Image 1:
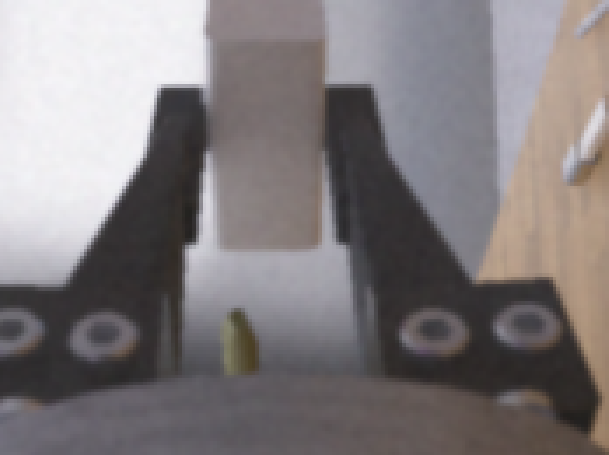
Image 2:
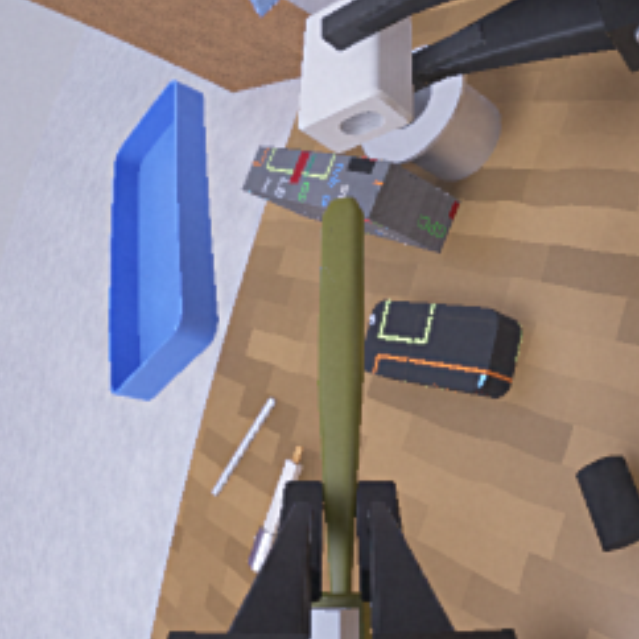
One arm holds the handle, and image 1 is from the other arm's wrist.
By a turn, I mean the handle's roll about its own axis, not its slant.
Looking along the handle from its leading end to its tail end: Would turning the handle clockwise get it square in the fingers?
no
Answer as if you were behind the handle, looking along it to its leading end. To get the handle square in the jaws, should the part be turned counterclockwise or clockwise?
clockwise
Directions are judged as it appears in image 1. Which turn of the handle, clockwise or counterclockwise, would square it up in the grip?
counterclockwise
